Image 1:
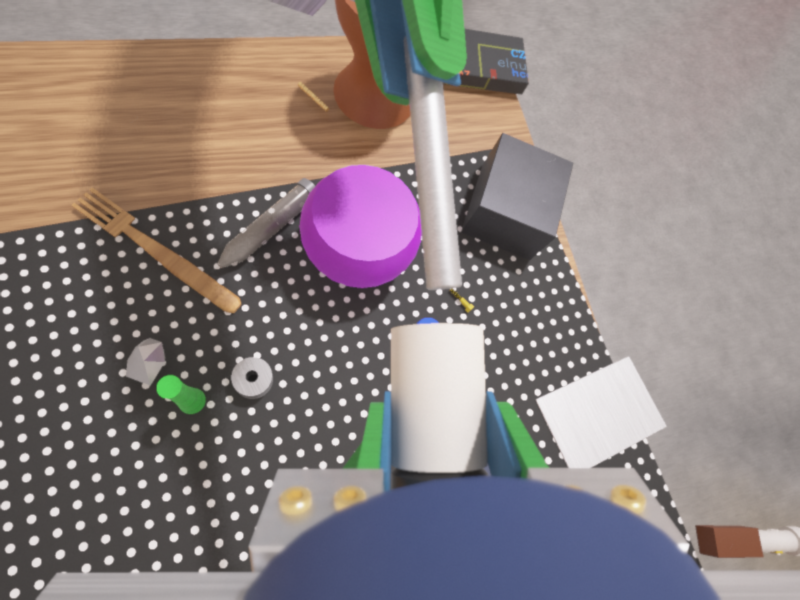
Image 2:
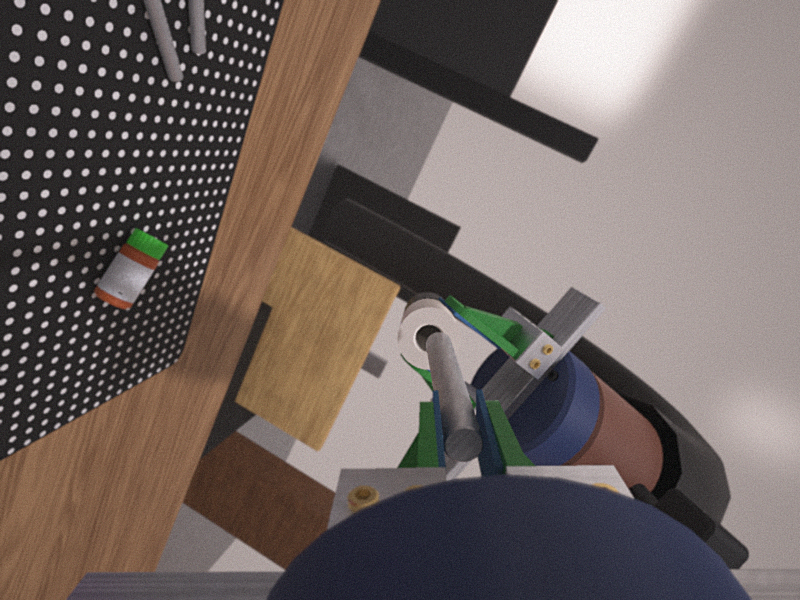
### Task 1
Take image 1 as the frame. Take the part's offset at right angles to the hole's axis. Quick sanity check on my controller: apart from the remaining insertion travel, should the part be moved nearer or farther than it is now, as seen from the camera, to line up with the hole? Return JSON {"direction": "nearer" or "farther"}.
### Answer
{"direction": "farther"}
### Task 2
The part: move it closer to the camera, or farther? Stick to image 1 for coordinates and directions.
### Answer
Farther
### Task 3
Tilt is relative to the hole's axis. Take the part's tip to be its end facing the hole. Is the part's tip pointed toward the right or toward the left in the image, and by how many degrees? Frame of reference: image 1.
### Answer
Toward the right, 4°
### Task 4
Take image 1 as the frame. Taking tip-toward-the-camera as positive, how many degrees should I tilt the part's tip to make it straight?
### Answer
8 degrees
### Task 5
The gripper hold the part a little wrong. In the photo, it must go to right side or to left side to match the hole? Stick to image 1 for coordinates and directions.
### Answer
Left side
